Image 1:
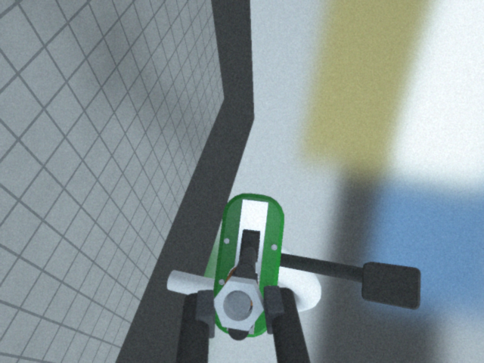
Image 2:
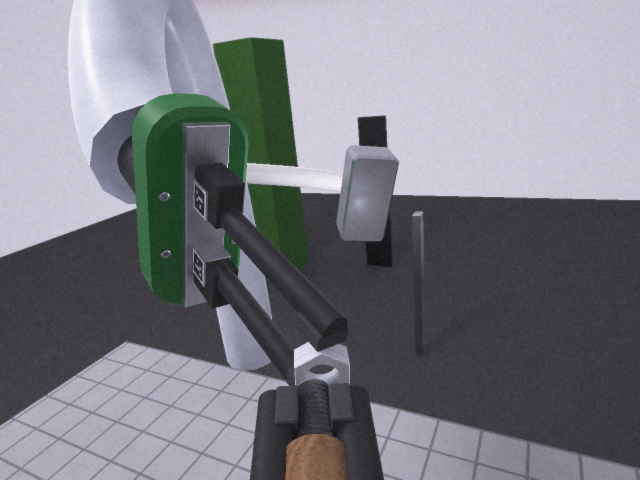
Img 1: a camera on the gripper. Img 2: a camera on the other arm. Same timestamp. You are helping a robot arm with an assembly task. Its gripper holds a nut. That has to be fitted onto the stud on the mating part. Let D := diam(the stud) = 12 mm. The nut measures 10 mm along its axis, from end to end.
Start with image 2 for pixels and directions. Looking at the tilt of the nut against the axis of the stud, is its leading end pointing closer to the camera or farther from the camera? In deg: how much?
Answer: 5 degrees closer

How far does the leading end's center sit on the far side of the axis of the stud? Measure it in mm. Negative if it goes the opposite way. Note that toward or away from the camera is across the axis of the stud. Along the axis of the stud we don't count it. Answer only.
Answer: -1.2

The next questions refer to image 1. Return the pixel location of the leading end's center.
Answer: [240, 299]

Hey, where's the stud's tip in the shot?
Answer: [237, 304]

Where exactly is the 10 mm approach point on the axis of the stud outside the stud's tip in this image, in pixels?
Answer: [236, 310]

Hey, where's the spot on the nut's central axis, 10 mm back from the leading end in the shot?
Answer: [237, 305]

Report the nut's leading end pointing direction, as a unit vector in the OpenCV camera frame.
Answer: [0.12, 0.09, 0.99]

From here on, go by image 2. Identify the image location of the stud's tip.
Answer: [313, 390]

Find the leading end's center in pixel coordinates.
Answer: [322, 379]

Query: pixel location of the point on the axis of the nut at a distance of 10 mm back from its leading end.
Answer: [320, 361]

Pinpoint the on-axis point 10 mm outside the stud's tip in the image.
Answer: [312, 369]

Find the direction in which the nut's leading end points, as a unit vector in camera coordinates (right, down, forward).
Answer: [0.05, 0.38, -0.92]

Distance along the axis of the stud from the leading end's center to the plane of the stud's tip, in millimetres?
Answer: 3.6 mm

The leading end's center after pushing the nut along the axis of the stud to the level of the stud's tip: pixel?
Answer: [322, 387]

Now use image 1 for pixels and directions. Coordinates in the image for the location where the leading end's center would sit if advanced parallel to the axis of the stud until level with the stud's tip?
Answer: [241, 297]

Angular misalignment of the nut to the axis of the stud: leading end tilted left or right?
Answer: Right

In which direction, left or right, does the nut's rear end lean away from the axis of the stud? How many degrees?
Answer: 5 degrees left
